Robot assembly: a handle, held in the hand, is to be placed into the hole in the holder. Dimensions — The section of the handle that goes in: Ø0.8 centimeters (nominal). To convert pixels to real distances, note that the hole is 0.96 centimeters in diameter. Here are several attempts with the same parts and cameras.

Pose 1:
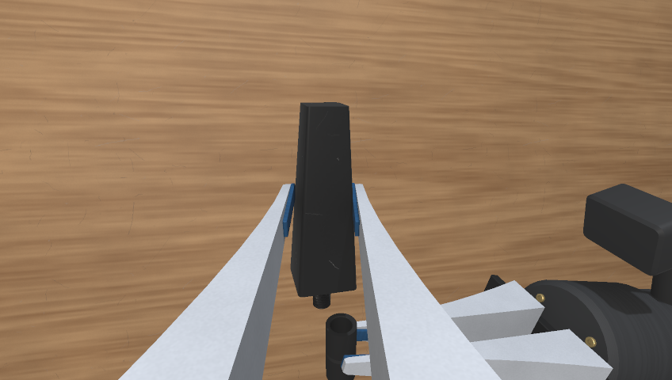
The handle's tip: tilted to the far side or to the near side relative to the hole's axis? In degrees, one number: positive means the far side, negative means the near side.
-6
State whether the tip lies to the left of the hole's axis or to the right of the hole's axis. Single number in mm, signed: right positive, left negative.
-8.6
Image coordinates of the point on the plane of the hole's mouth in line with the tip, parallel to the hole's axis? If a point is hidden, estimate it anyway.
x=321, y=315

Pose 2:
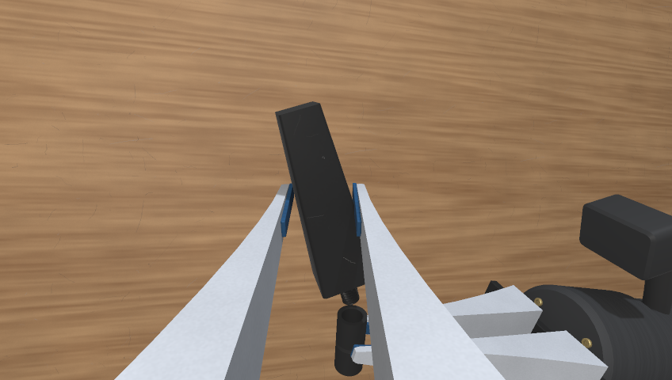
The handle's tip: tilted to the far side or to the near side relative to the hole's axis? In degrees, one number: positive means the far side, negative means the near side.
0
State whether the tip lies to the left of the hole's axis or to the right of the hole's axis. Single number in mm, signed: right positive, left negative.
-1.1
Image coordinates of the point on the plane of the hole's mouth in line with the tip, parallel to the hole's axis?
x=349, y=316

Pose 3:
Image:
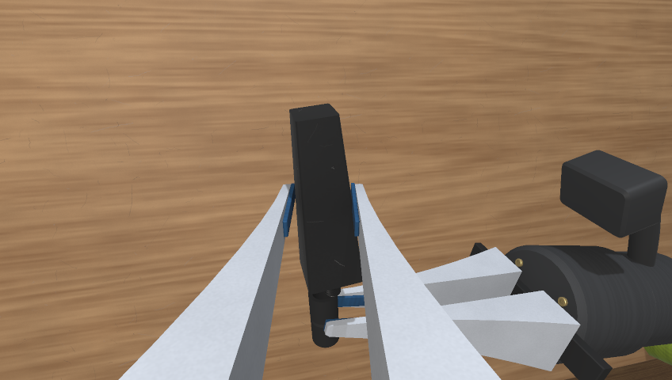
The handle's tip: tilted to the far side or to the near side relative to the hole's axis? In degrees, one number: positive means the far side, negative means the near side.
2
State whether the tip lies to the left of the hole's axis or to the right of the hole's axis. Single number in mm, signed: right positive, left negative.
4.7
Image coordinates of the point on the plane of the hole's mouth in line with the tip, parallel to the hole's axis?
x=332, y=291

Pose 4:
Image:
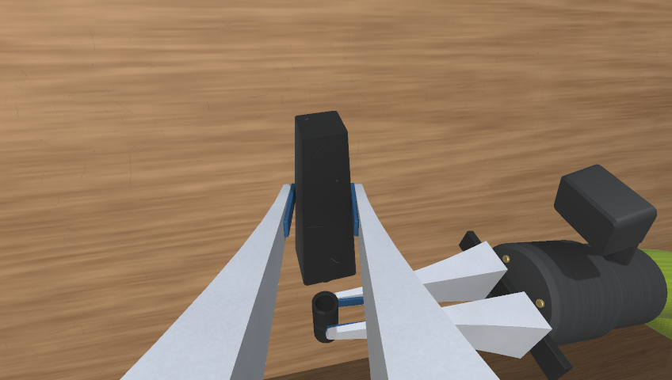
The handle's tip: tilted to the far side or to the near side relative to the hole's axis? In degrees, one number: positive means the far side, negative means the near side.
0
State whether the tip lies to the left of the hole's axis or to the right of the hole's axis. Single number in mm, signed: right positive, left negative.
0.4
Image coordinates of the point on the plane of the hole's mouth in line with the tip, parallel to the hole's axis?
x=325, y=294
